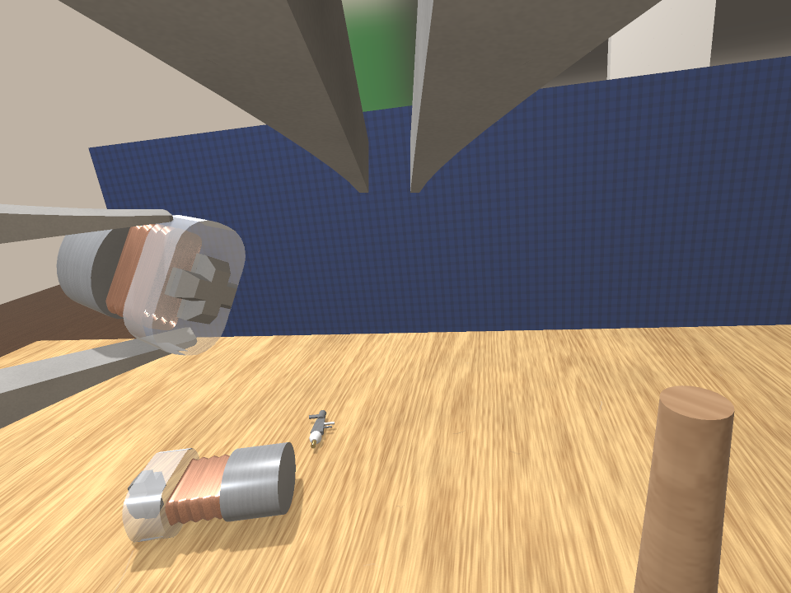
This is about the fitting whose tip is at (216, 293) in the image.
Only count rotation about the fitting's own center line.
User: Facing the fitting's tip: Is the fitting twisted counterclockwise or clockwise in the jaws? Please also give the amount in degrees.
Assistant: 30° clockwise

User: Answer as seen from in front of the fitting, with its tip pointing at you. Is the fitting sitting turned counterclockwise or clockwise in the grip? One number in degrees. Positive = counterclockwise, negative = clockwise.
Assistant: -30

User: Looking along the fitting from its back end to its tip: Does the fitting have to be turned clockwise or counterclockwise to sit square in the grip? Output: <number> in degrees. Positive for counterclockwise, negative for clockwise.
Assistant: -30

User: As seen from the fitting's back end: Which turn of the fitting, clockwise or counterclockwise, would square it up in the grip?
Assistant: Clockwise
